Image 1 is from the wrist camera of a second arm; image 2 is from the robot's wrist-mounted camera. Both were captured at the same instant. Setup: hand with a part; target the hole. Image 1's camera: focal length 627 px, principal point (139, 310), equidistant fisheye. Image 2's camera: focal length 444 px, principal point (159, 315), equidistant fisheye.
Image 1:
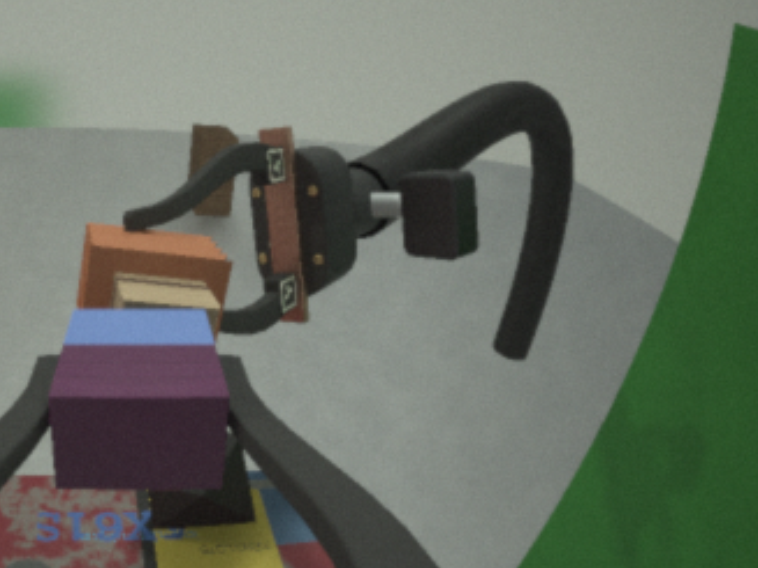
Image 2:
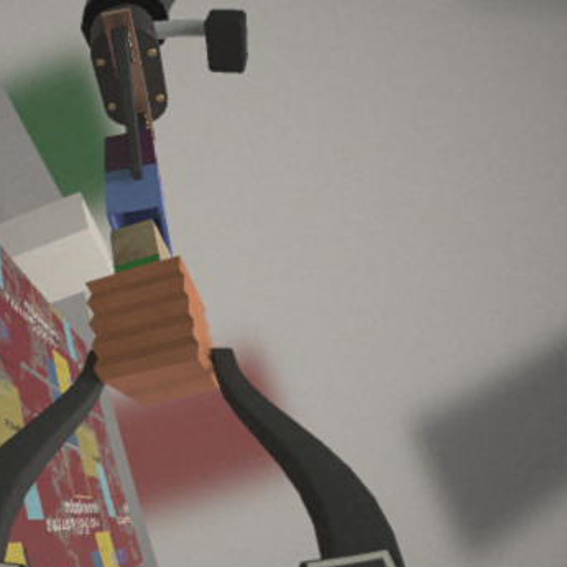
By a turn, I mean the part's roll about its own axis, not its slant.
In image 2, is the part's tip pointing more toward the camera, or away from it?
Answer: Away
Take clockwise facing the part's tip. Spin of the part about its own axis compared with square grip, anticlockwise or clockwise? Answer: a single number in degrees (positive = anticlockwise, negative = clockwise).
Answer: -15.3
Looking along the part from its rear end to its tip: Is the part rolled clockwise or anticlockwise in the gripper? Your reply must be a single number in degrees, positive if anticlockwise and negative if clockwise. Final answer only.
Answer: 15.3
